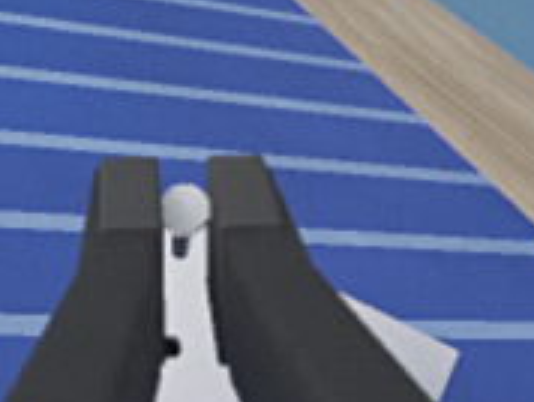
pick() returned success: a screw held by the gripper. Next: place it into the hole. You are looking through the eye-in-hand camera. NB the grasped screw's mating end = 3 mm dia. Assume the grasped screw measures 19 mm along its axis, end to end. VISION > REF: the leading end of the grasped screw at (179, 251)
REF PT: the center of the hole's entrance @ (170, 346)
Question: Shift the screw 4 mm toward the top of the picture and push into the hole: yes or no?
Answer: No. That move goes the wrong way. Shift the screw 4 mm toward the bottom of the picture. Then guide it straight in.
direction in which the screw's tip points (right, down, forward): [0.01, 0.45, 0.89]
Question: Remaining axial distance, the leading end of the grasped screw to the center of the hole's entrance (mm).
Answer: Unclear from nearly end-on: probably 29 to 54 mm. A side view would help.
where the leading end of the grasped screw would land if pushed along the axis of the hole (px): (171, 326)
